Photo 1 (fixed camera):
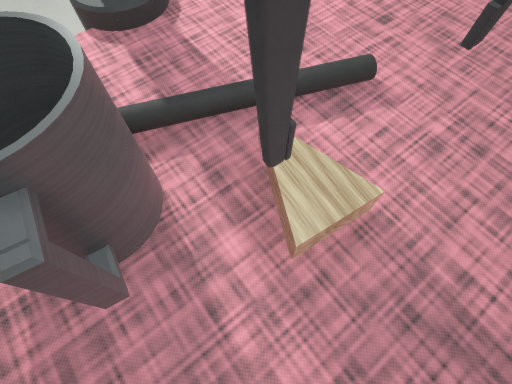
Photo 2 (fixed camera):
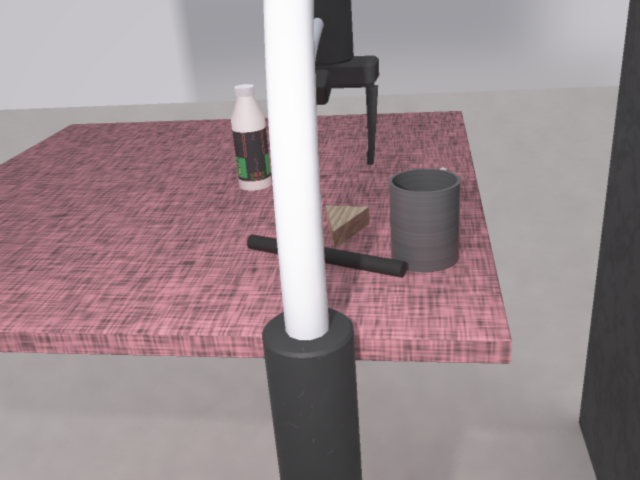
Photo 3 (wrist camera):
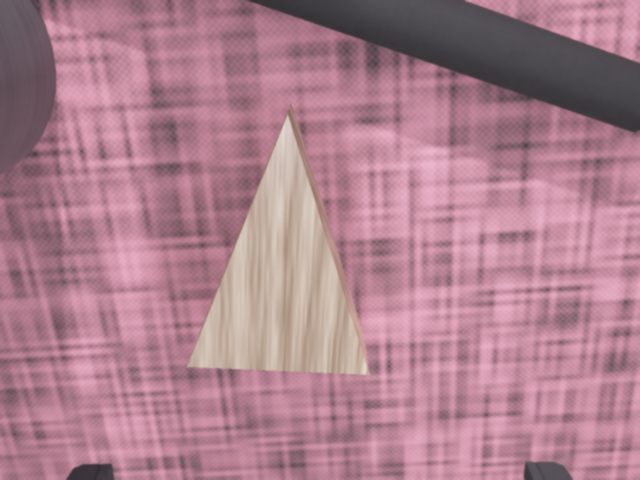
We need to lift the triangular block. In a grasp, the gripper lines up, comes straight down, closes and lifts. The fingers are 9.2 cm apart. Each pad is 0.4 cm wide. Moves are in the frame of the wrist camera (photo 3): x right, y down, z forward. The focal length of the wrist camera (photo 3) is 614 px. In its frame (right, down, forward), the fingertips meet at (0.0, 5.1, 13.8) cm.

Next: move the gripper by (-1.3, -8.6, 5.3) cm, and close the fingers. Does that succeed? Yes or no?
Yes

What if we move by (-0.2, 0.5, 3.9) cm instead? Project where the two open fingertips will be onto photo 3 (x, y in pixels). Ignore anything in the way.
(150, 438) and (470, 436)
